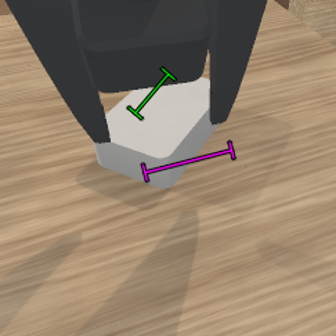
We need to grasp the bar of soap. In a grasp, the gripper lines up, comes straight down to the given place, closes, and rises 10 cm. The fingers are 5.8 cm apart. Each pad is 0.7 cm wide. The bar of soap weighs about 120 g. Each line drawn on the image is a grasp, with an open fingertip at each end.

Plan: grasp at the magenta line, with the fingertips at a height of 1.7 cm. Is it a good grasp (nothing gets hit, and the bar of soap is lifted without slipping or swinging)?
No
